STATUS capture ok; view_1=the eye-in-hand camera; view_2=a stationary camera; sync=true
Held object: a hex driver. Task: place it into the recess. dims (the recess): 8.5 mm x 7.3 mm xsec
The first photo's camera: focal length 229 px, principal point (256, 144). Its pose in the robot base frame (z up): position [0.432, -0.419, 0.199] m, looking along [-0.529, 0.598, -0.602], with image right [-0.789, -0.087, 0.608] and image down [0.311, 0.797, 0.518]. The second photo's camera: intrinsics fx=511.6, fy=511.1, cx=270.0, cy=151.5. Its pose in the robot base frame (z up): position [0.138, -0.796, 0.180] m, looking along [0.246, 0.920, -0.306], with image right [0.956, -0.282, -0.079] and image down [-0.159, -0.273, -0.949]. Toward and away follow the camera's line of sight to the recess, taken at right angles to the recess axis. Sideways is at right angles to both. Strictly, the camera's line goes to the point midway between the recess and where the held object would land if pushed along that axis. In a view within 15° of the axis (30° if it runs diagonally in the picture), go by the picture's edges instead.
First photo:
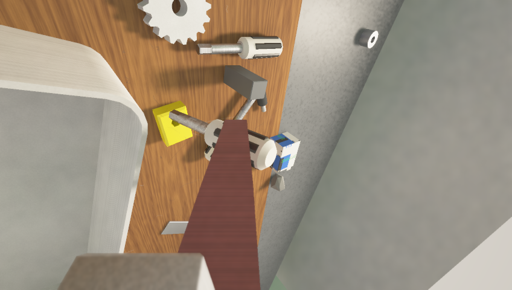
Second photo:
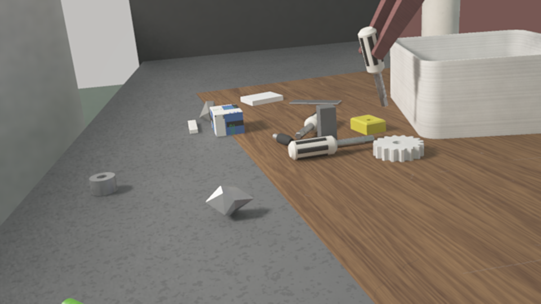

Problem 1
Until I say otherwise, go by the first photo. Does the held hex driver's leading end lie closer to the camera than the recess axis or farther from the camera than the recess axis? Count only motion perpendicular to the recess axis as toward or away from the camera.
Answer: closer

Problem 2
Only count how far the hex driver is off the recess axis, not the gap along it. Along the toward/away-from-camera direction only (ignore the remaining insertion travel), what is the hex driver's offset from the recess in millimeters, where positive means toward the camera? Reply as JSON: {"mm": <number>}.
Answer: {"mm": 19.7}

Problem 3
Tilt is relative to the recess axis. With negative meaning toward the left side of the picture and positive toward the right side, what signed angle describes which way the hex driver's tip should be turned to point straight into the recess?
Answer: +17°

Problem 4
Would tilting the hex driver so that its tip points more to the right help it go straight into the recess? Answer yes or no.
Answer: yes

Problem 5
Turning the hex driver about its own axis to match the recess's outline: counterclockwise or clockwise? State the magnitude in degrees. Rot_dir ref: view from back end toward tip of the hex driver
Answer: Unclear from this view: probably between 18 degrees clockwise and 11 degrees counterclockwise. I'd look again from closer, or from another side.
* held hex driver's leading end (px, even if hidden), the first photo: (172, 114)
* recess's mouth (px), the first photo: (176, 122)
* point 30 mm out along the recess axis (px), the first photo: (192, 140)
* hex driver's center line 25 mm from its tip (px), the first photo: (197, 125)
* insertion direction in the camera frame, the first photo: [-0.61, -0.52, 0.60]
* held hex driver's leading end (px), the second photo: (384, 105)
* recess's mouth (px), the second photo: (370, 119)
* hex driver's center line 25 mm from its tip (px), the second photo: (379, 83)
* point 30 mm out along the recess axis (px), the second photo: (369, 92)
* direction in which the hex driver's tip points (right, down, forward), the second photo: [0.31, 0.84, 0.44]
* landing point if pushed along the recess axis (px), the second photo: (385, 122)
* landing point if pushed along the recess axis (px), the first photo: (163, 104)

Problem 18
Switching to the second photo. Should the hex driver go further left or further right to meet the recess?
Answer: left

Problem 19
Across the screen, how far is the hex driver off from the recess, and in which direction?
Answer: 15.1 mm to the right
